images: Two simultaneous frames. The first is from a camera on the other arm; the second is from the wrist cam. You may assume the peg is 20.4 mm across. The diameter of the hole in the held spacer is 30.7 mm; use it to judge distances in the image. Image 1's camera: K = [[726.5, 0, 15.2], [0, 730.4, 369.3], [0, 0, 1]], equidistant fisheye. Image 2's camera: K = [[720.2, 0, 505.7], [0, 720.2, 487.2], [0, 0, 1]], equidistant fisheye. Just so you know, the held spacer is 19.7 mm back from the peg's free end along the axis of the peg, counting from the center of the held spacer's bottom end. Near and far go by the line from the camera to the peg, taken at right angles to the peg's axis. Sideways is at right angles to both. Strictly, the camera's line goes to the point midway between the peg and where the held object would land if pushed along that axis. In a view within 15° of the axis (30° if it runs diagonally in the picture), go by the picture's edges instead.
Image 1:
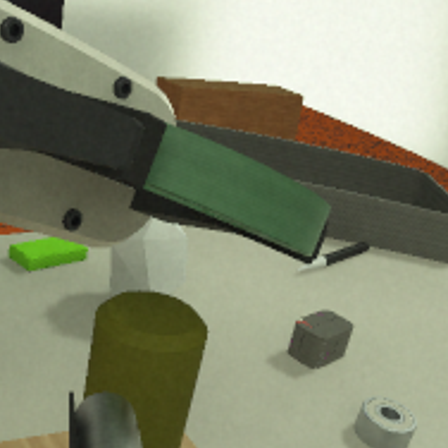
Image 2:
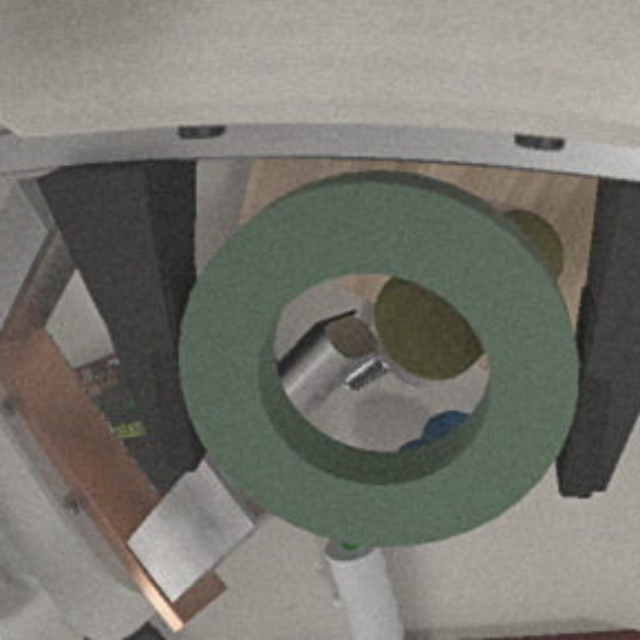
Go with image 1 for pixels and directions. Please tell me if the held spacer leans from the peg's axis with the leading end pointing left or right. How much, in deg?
12.0° left

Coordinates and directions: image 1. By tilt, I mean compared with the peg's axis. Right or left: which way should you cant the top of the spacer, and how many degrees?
Left, 12.0 degrees

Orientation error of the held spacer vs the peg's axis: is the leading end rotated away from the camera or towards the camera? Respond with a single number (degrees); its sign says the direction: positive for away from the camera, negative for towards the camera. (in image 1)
-18.8

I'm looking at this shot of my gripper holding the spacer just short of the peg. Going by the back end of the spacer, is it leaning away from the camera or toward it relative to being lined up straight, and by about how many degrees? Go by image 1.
Away from the camera, 18.8°

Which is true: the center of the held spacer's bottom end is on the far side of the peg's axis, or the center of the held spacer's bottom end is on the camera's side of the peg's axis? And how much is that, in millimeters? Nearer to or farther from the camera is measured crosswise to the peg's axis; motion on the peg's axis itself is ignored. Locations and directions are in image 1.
5.3 mm to the far side

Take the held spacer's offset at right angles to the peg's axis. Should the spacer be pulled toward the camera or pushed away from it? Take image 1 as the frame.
pulled
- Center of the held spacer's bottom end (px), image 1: (167, 195)
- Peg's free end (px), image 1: (153, 311)
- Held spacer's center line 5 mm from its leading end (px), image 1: (177, 169)
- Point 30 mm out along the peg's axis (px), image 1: (182, 147)
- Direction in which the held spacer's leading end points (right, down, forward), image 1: [-0.34, 0.90, 0.28]
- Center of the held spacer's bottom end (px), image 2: (381, 358)
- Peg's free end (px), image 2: (421, 330)
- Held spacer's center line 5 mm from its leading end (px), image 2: (376, 374)
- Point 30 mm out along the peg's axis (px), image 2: (320, 411)
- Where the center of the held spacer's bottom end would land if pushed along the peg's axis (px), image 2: (441, 311)
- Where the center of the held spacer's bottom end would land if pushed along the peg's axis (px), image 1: (149, 297)

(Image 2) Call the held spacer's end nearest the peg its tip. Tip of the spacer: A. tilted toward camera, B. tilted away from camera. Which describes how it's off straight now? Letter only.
B

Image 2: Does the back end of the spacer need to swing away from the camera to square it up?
Yes
